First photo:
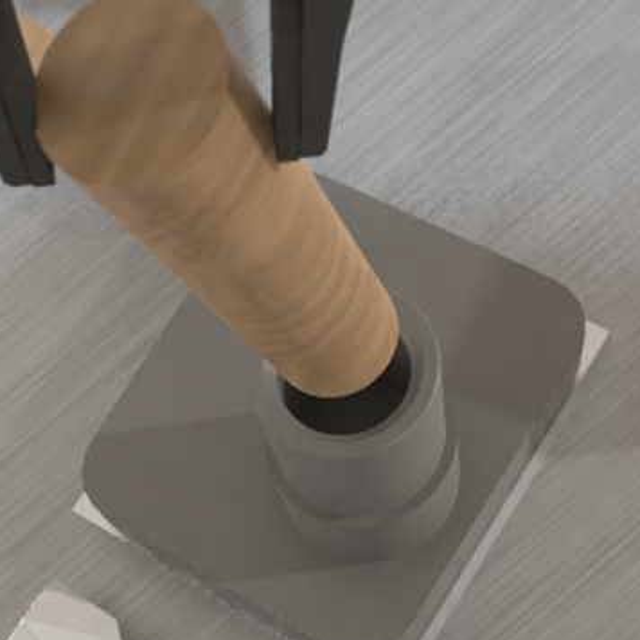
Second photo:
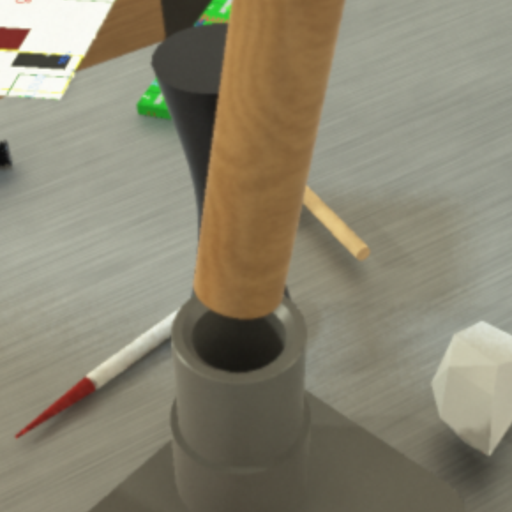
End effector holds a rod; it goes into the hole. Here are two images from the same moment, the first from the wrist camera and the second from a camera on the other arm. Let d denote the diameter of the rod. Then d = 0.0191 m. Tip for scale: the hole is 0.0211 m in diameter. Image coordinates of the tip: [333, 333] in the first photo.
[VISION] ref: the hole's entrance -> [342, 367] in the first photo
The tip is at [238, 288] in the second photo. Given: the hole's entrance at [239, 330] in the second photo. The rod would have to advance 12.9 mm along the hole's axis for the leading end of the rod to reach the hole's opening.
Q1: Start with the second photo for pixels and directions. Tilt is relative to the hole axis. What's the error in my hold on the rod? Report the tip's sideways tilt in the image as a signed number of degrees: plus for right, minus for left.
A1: -8°

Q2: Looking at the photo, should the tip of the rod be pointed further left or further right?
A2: It should be pointed further right.

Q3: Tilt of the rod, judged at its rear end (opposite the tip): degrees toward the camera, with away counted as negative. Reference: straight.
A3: -6°

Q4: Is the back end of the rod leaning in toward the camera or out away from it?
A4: away

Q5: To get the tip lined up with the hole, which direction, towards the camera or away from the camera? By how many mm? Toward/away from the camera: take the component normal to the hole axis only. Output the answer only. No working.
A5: 0 mm
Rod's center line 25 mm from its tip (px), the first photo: [290, 281]
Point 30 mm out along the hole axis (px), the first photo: [320, 281]
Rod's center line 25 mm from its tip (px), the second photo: [255, 190]
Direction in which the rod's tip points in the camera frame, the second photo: [-0.17, 0.70, 0.69]
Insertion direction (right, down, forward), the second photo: [-0.03, 0.62, 0.78]
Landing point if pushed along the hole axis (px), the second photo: [239, 330]
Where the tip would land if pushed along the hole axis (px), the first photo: [342, 368]
